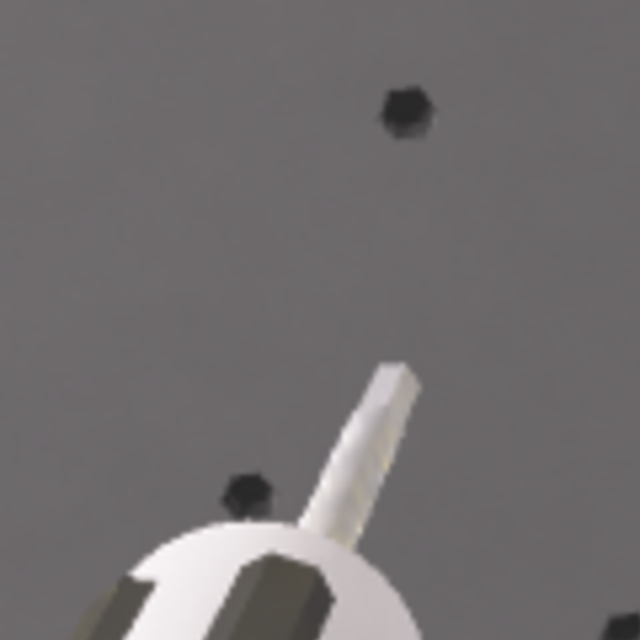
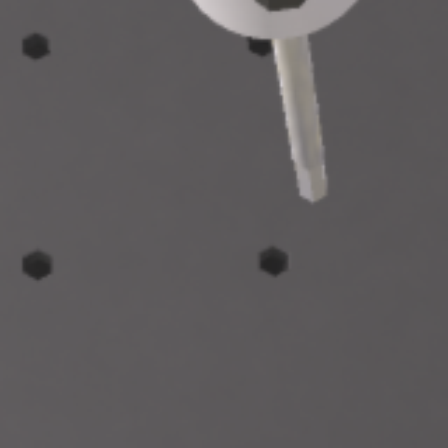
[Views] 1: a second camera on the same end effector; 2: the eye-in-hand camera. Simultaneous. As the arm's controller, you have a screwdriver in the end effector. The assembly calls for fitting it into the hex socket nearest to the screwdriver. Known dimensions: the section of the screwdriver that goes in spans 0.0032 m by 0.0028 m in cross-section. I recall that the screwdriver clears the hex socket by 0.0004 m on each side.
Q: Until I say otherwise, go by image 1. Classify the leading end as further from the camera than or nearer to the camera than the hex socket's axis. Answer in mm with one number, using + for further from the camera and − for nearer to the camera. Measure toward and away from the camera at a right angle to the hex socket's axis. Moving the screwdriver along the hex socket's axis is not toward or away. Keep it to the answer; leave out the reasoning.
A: 6
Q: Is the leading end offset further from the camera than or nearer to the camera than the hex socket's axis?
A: Further
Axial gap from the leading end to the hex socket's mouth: 42 mm
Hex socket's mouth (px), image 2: (274, 260)
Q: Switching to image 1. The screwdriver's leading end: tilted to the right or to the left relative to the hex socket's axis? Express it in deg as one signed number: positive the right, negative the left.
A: 8
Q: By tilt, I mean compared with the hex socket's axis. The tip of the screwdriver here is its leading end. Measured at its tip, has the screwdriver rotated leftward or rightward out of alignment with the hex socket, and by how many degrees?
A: Rightward, 8°
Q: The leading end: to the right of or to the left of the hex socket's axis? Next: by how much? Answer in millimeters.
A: 3 mm left
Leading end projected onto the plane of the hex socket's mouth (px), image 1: (378, 197)
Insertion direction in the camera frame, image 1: [-0.01, -0.41, 0.91]
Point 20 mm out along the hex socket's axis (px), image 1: (418, 192)
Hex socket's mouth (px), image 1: (408, 114)
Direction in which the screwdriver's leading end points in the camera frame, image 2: [0.15, 0.41, 0.90]
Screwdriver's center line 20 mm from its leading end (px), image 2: (302, 117)
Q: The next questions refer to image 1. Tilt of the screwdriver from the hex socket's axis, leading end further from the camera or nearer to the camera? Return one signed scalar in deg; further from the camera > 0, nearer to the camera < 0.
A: 4
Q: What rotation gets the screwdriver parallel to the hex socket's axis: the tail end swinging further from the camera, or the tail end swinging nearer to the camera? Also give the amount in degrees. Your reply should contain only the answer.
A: 4° further
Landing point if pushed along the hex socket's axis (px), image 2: (279, 308)
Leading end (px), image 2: (313, 189)
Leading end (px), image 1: (394, 385)
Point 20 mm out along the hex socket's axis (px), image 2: (288, 205)
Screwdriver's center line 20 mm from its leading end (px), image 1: (353, 477)
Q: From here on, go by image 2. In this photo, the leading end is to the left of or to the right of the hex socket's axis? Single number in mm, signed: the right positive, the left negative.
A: 2
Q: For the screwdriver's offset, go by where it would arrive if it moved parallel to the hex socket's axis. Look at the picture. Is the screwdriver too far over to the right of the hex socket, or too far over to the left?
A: right
